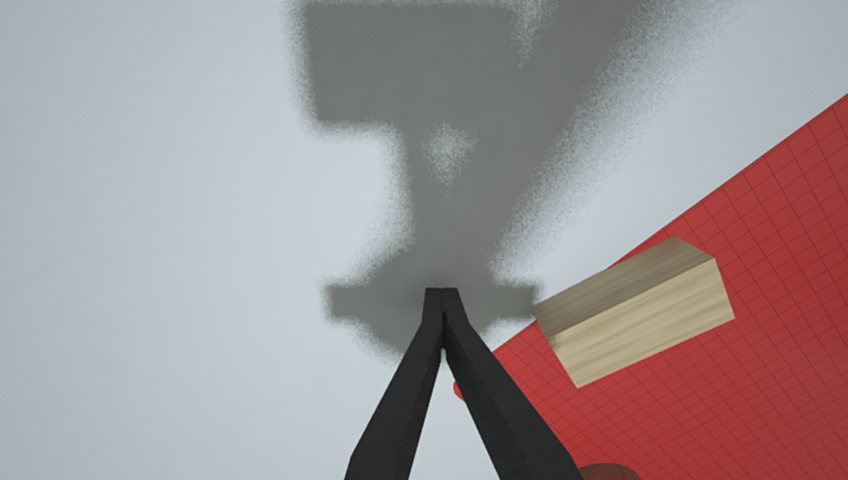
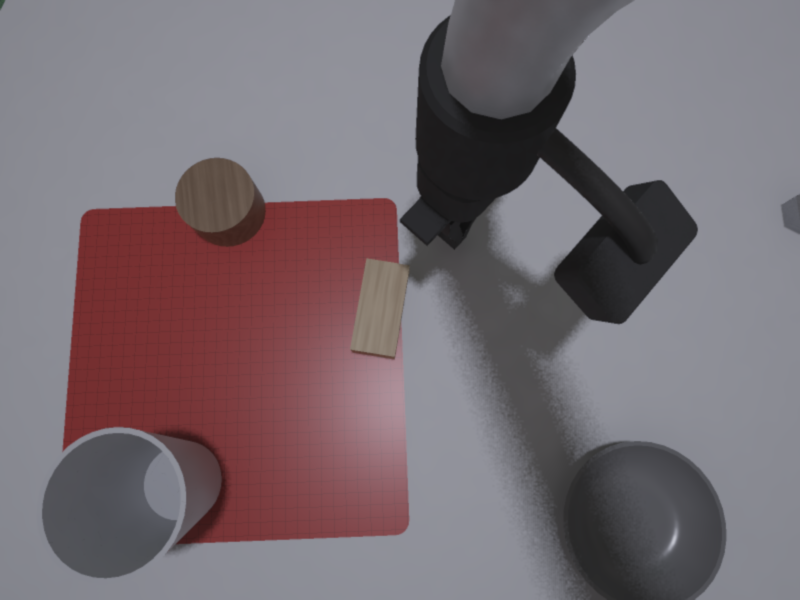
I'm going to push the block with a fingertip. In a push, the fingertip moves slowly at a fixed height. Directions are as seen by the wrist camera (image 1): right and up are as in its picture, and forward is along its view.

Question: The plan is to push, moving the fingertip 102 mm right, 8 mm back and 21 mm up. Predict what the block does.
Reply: It slides, and turns clockwise by about 10° (seen from above).

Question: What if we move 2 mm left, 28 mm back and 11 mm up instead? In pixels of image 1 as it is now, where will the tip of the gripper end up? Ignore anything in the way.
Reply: [439, 291]

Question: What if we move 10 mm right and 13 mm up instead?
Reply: [462, 277]
